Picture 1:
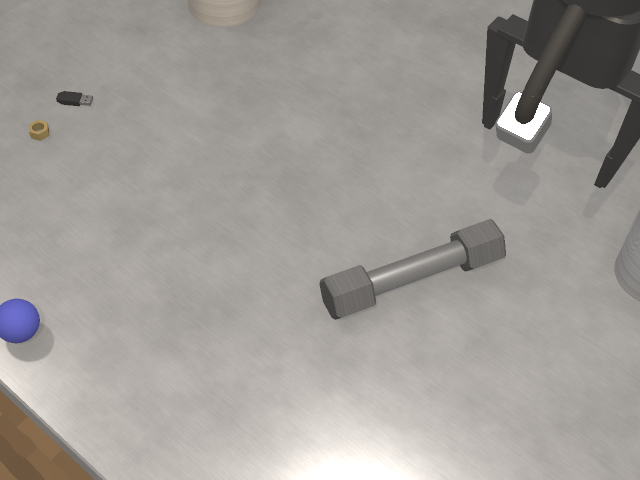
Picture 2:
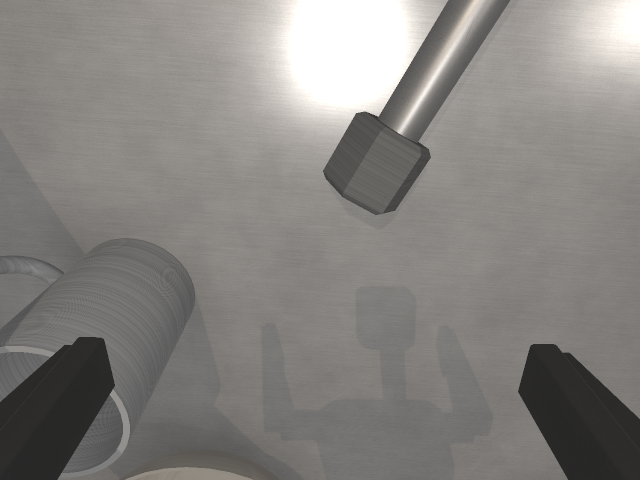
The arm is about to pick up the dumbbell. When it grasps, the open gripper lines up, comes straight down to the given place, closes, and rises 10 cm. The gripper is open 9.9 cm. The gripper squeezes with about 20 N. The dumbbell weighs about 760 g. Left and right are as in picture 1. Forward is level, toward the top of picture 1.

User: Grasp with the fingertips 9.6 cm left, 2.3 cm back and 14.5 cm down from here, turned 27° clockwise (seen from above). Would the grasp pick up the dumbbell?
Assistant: Yes.

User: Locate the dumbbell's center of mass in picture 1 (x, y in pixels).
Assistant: (414, 268)
